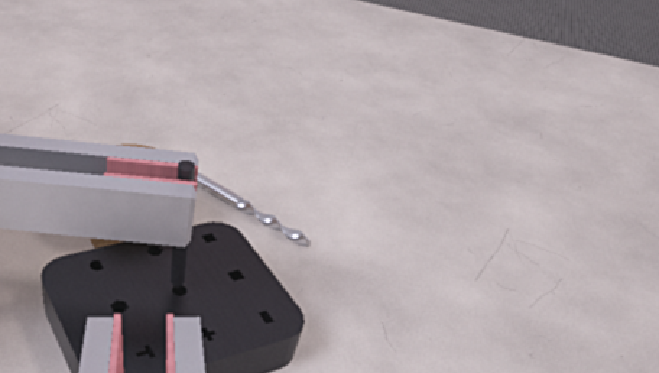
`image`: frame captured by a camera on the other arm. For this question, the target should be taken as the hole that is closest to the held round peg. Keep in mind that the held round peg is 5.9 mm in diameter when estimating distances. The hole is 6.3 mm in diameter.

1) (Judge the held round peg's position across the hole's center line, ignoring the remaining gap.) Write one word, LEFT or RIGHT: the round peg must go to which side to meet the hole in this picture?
RIGHT
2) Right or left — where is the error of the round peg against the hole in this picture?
Left
